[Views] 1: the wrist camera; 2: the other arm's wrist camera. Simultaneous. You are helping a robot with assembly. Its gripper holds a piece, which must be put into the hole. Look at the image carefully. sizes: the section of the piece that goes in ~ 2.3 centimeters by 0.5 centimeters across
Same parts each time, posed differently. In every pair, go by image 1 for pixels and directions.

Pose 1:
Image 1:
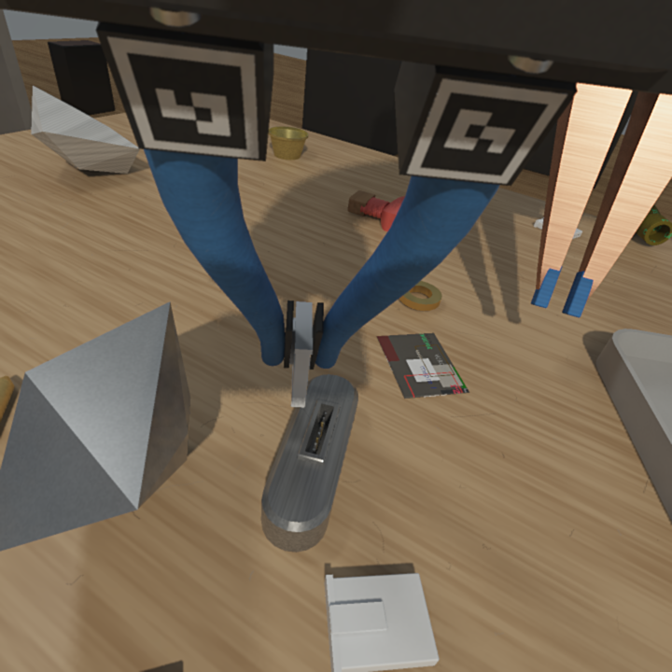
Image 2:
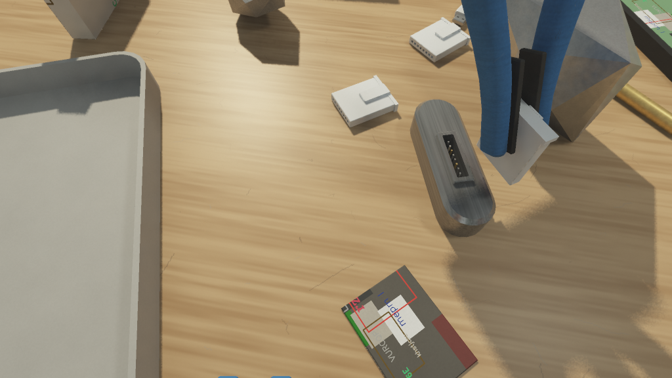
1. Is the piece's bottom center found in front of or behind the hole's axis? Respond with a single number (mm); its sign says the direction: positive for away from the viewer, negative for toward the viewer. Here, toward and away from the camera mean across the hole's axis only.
+13.2

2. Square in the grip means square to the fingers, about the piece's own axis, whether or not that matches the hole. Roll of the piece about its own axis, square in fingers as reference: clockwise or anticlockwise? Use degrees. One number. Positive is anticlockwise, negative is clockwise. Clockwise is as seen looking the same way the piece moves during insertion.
0
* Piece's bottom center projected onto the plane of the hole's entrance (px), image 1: [297, 398]
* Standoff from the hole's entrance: 8.0 mm

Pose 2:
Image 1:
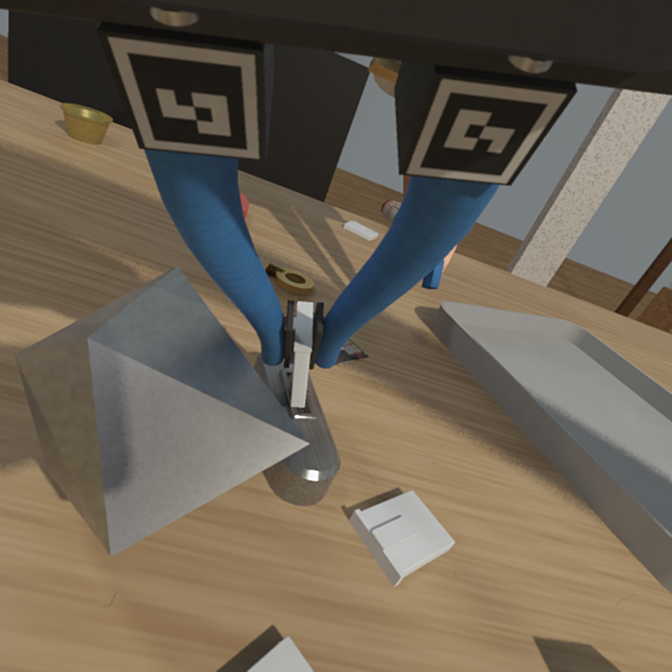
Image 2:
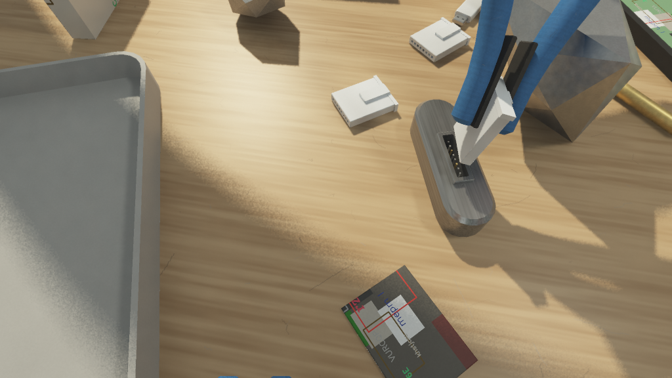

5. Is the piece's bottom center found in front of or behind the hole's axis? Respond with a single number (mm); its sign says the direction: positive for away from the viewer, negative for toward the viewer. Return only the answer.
-2.2

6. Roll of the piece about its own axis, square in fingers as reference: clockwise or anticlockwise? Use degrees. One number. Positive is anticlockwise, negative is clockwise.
-2
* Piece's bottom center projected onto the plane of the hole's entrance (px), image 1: [294, 394]
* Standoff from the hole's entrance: 5.0 mm

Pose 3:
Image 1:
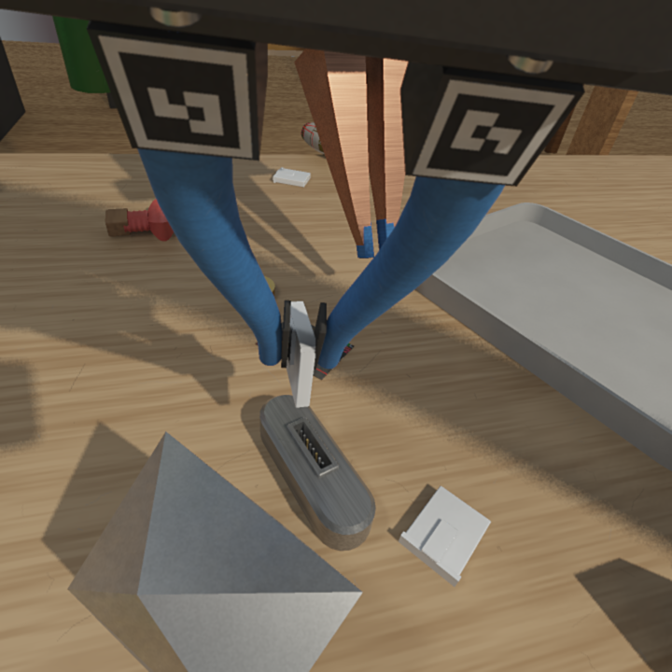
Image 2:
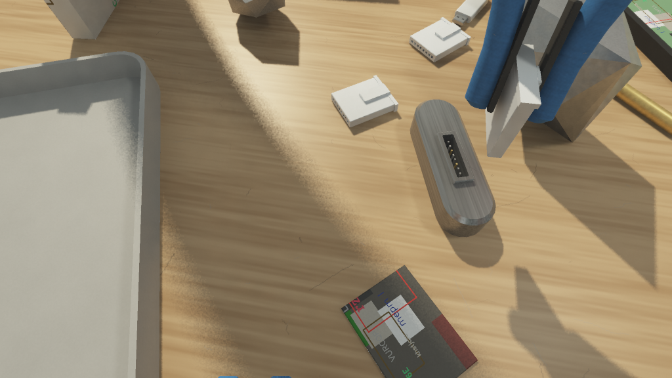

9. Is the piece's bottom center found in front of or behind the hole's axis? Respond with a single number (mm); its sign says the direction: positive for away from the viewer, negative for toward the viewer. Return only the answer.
+6.6

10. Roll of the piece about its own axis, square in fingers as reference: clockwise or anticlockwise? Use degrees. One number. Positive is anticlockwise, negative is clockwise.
+12
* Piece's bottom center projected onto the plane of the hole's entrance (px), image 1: [294, 430]
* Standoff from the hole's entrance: 27.8 mm

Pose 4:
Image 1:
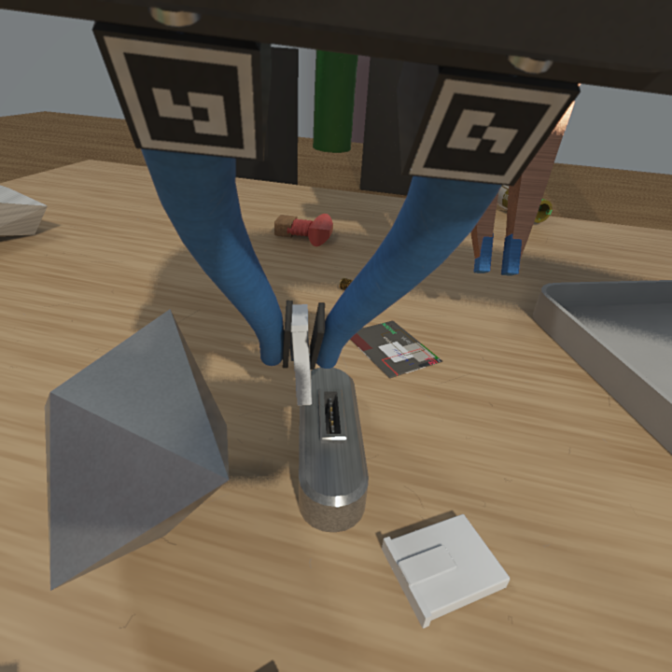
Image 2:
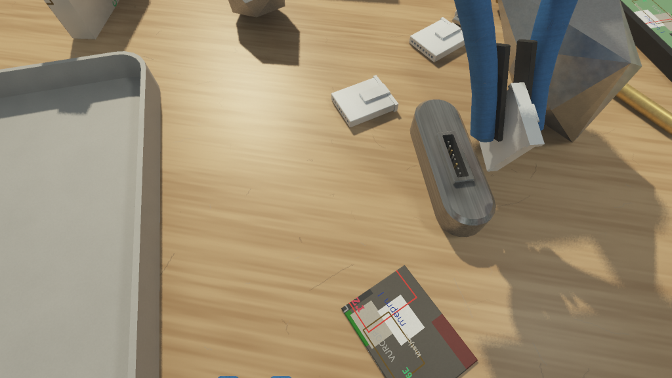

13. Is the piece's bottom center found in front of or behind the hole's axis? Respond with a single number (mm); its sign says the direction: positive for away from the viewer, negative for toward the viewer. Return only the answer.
+2.0

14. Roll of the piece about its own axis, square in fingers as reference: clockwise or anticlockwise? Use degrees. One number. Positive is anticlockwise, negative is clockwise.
-1
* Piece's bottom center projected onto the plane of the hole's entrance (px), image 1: [304, 406]
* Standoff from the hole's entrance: 8.0 mm

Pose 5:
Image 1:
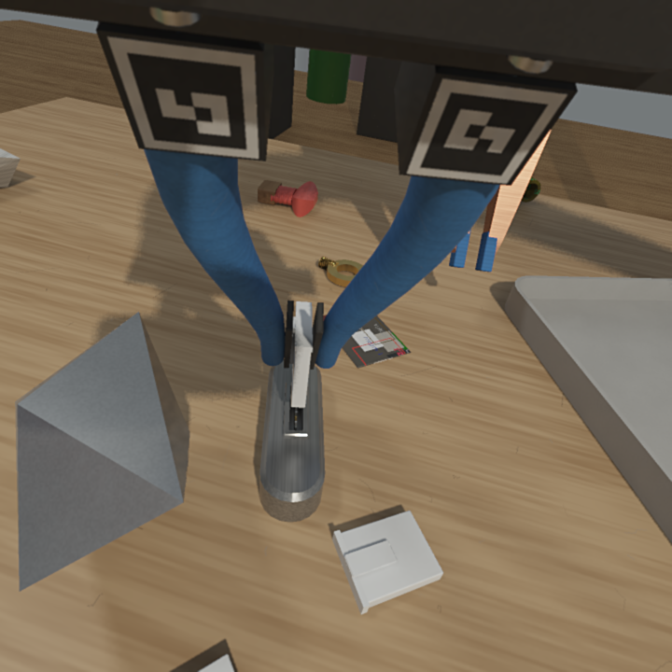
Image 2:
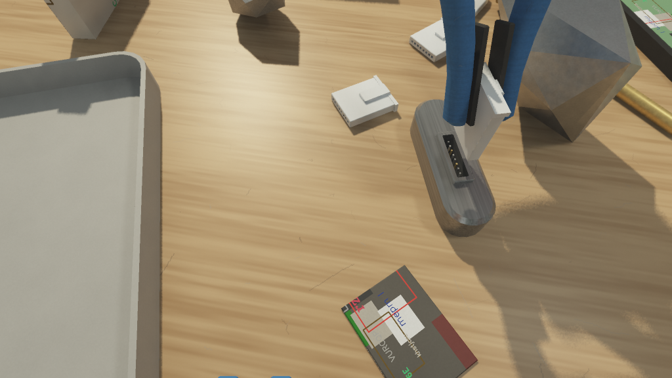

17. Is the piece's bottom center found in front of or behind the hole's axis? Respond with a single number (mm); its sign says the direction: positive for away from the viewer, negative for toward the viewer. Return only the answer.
0.0

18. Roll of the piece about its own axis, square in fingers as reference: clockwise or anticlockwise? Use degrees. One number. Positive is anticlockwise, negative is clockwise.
0
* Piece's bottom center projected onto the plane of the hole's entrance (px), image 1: [296, 406]
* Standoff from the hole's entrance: 12.5 mm
